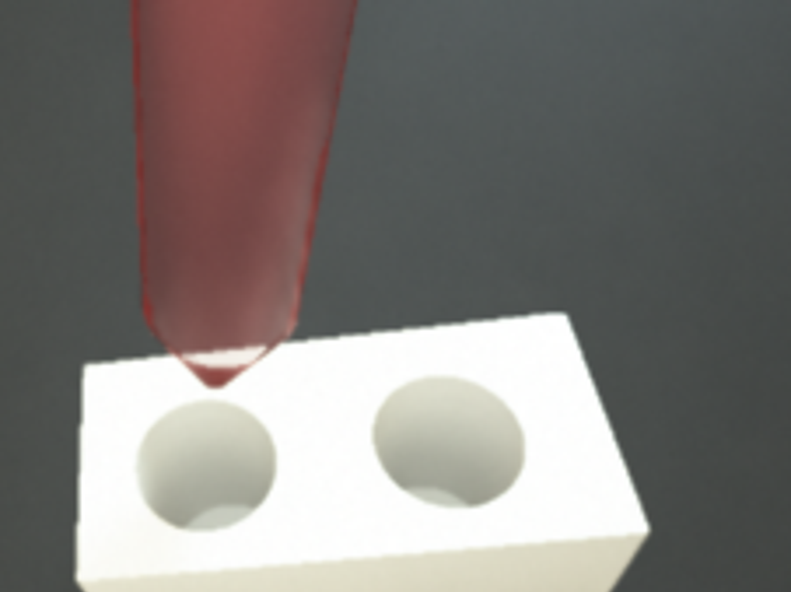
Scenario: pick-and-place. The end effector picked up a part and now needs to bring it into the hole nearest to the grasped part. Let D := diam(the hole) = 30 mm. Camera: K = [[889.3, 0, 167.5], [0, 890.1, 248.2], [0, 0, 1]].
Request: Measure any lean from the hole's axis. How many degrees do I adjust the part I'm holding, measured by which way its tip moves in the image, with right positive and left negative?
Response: 9°
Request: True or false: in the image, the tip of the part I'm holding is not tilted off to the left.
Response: False
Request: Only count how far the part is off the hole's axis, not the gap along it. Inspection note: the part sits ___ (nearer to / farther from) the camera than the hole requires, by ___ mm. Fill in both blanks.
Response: Farther from, 7.7 mm
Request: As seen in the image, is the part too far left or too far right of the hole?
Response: Too far right
